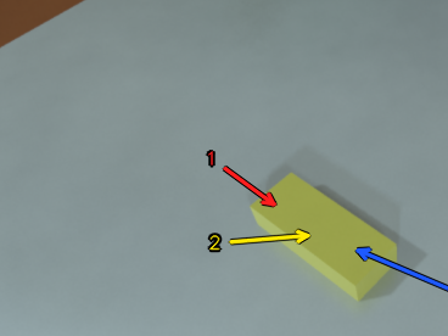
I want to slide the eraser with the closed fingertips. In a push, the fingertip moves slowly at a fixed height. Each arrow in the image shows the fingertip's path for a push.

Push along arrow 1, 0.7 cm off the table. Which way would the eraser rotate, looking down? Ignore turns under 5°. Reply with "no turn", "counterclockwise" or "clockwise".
no turn
